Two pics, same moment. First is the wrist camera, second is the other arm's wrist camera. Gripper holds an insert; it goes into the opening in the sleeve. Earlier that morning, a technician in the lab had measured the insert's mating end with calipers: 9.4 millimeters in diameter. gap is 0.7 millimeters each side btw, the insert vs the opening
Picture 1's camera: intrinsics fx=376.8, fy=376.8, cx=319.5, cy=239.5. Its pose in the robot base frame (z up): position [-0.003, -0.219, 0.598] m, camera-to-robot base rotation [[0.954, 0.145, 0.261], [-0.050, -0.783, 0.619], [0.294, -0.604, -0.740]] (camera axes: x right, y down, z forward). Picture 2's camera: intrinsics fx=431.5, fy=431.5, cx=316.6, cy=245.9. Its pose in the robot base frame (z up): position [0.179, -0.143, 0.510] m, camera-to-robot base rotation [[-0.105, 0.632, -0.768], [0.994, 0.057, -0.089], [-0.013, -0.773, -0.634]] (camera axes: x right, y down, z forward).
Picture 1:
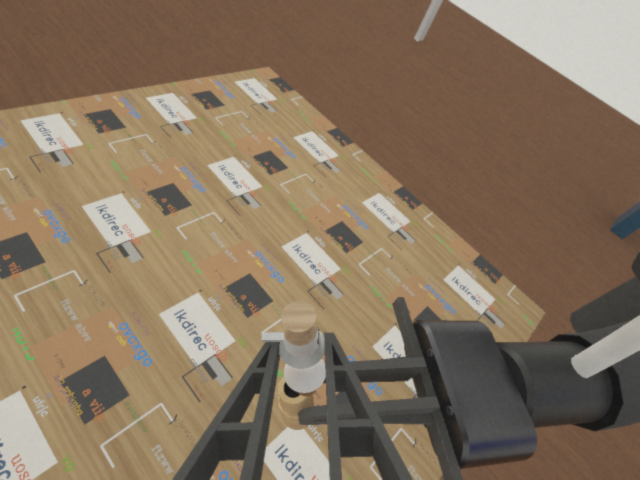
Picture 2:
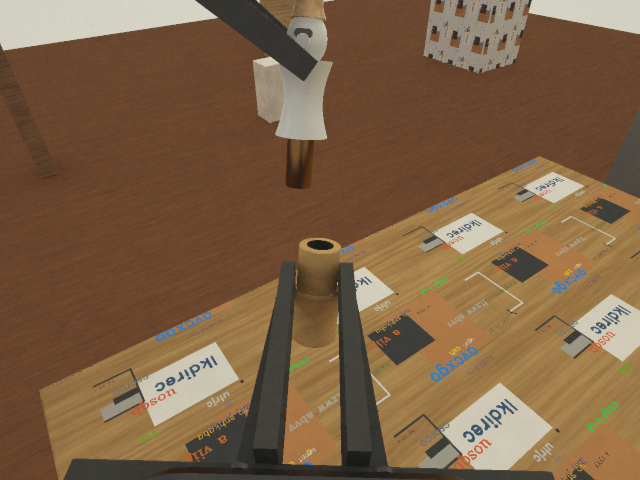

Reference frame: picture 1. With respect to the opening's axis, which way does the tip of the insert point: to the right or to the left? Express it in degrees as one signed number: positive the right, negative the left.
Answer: 0.0
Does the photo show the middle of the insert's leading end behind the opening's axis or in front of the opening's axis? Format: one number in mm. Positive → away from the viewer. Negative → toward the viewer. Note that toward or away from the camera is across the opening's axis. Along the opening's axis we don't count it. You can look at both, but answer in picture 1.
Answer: -10.1
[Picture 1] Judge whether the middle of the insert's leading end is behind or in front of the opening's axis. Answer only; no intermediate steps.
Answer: In front
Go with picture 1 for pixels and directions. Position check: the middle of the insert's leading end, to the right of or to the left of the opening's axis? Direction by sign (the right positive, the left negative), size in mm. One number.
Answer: 6.4
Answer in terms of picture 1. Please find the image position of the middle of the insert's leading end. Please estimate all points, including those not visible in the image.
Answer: [306, 386]
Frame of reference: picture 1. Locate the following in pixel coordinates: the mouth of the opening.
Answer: [293, 387]
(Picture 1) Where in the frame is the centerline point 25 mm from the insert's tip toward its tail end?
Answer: [304, 364]
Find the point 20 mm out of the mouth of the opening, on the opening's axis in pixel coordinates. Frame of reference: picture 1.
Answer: [290, 372]
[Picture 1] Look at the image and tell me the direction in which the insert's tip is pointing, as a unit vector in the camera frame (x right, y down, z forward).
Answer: [0.02, 0.66, 0.75]
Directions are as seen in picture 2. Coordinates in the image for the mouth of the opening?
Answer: [320, 244]
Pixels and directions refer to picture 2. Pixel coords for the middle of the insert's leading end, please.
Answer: [298, 185]
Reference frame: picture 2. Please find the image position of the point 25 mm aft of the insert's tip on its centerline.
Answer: [302, 113]
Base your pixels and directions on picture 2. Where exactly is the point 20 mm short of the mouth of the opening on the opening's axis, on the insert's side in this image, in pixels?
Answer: [324, 196]
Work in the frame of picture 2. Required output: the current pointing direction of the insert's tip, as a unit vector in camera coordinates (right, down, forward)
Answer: [-0.07, 0.93, 0.37]
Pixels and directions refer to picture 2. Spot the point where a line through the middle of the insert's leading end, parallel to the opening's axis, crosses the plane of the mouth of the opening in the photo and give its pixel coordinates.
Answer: [294, 249]
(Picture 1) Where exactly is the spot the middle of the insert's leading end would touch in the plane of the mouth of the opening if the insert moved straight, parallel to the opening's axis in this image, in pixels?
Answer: [308, 404]
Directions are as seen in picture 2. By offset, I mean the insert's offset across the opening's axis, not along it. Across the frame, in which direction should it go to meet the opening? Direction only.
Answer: right
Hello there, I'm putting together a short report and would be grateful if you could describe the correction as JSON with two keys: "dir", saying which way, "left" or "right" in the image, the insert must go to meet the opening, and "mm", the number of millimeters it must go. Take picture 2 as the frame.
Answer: {"dir": "right", "mm": 9.8}
